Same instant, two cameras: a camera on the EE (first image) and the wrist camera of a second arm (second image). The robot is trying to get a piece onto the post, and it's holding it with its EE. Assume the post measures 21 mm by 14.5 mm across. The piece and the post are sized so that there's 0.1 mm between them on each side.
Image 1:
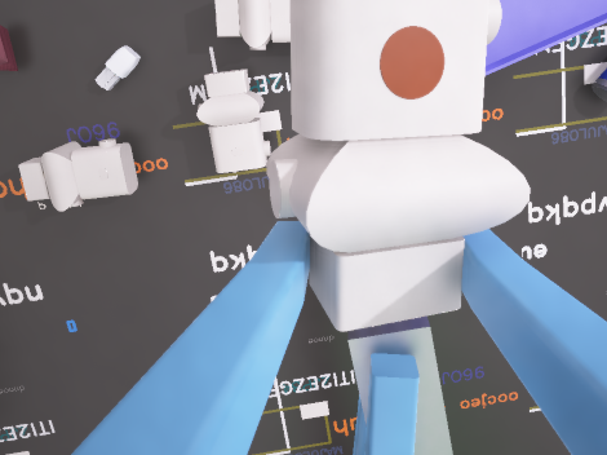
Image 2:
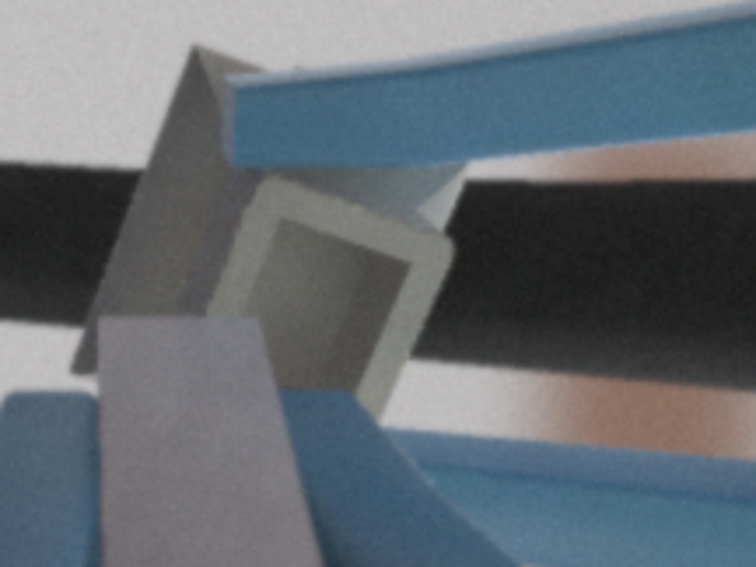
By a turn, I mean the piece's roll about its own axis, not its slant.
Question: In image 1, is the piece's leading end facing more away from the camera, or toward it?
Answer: Away

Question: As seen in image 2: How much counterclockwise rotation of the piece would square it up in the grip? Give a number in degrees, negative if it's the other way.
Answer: 19.9

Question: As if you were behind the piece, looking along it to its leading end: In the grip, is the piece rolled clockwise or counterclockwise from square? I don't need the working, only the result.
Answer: Counterclockwise
